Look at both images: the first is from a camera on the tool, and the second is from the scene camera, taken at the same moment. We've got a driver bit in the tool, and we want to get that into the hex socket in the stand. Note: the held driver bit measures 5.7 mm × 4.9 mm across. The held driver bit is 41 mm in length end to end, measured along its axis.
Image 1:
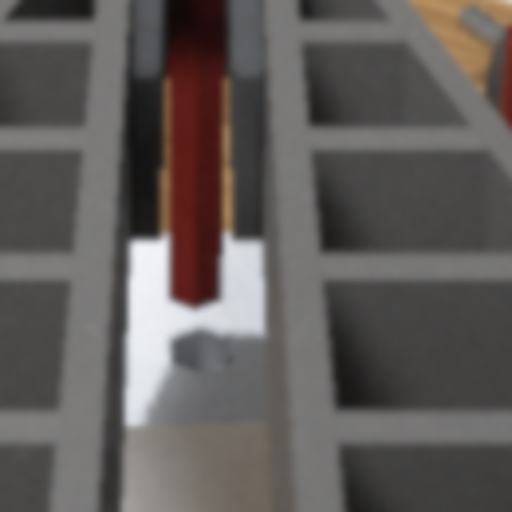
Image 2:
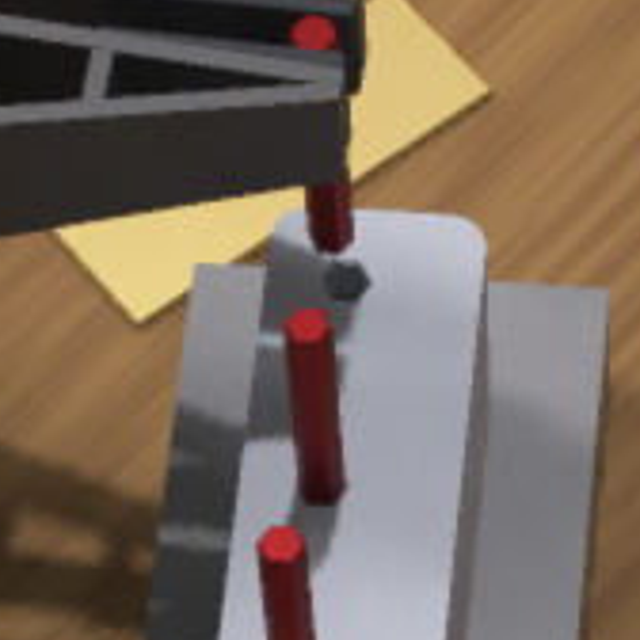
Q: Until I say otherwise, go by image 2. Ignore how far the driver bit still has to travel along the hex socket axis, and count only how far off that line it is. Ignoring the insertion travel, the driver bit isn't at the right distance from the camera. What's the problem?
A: It's too far from the camera.
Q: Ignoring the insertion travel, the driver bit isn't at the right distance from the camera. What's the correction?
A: Bring it closer to the camera.
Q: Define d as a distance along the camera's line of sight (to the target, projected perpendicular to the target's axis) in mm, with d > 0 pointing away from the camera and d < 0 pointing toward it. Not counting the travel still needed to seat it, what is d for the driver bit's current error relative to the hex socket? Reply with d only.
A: 0.9
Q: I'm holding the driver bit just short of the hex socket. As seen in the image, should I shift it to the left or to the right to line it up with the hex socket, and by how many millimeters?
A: To the right, 1.3 mm
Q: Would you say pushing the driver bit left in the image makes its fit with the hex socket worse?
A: Yes
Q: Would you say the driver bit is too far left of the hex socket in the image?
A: Yes
